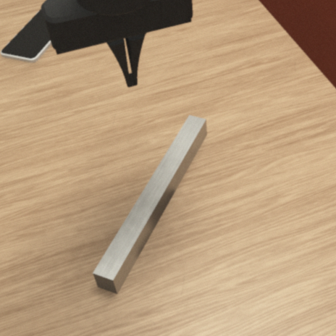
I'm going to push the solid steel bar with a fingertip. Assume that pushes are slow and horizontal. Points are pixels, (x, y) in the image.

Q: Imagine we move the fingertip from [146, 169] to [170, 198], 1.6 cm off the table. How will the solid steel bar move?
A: It slides, and turns clockwise by about 15° (seen from above).
